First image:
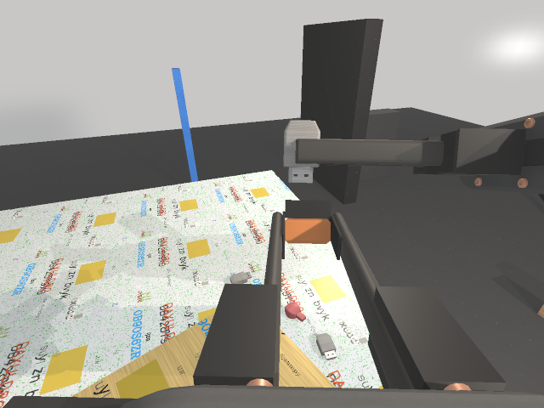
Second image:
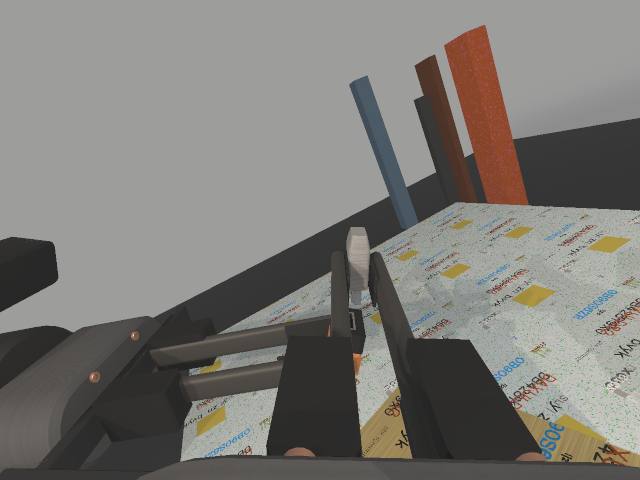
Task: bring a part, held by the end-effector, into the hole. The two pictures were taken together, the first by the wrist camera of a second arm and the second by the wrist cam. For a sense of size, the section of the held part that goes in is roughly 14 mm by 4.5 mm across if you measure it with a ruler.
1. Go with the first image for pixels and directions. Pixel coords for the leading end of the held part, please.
(300, 182)

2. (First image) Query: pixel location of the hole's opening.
(307, 200)

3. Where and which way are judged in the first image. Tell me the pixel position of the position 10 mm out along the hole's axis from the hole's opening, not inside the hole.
(307, 183)

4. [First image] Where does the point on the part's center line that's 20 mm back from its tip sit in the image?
(301, 147)

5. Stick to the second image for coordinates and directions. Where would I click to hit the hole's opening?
(348, 320)

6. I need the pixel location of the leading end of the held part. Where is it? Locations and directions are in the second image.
(355, 298)

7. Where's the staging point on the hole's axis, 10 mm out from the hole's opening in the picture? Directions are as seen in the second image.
(351, 302)

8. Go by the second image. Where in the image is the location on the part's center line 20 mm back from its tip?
(357, 260)

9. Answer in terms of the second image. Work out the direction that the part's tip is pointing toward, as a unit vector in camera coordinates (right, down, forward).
[-0.02, 0.95, 0.33]

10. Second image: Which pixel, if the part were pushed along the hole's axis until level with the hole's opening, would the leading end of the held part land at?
(351, 316)

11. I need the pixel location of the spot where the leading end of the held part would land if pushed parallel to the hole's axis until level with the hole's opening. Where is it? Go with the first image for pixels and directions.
(300, 200)

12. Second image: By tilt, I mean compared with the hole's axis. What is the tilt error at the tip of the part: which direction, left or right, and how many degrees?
Right, 7°

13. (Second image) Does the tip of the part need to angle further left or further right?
Further left

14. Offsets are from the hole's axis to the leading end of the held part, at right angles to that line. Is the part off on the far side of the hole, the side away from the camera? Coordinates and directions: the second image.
Yes

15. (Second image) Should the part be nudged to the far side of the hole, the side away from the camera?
No
